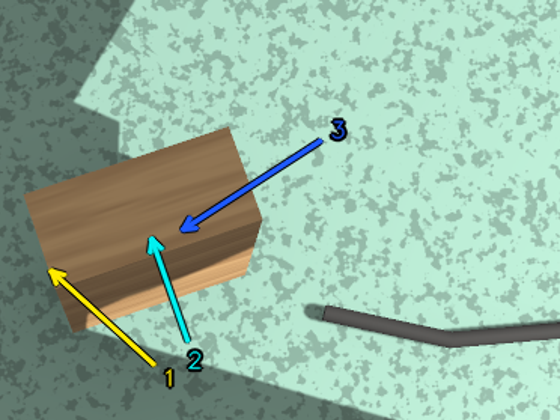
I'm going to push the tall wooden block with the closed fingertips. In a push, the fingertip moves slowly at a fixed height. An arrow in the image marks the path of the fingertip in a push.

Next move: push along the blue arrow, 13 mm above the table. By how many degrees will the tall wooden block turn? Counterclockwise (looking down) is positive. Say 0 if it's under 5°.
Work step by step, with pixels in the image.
The push goes from (320, 141) to (183, 229).
In the image, it goes mostly left.
The center of mass is at (144, 238). Projected to the push's height, it's at (145, 254).
The push's line passes through the center of mass.
Pushing left, through the center of mass, slides it with almost no turn.
Answer: 0
